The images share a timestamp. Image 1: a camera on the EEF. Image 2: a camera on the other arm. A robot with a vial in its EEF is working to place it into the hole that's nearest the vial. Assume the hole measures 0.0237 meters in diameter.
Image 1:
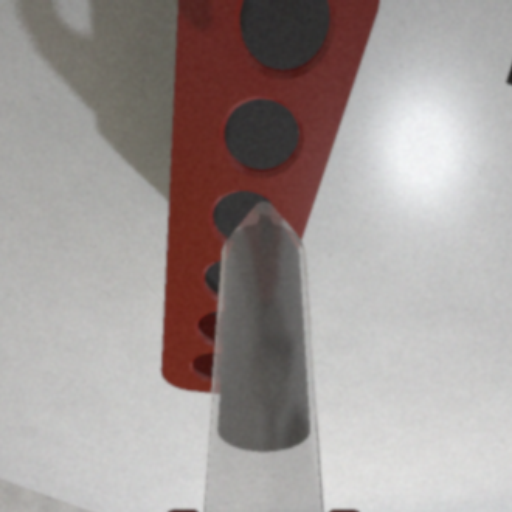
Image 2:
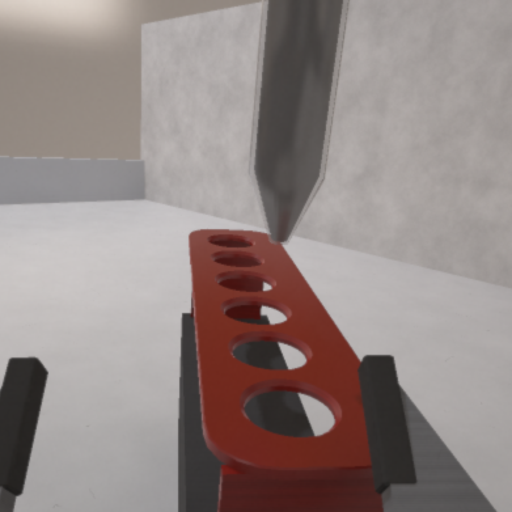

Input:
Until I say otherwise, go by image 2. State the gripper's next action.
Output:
It's lined up and straight, so push it straight in.
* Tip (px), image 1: (264, 210)
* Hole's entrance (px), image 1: (261, 139)
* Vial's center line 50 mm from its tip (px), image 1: (263, 357)
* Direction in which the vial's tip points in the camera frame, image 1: [0.00, -0.82, 0.57]
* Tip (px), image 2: (278, 242)
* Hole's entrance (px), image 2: (270, 349)
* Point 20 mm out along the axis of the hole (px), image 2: (276, 289)
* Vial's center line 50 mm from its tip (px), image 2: (300, 47)
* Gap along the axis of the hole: 34.3 mm
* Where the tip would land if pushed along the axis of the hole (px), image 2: (267, 348)
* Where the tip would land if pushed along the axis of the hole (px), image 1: (264, 141)
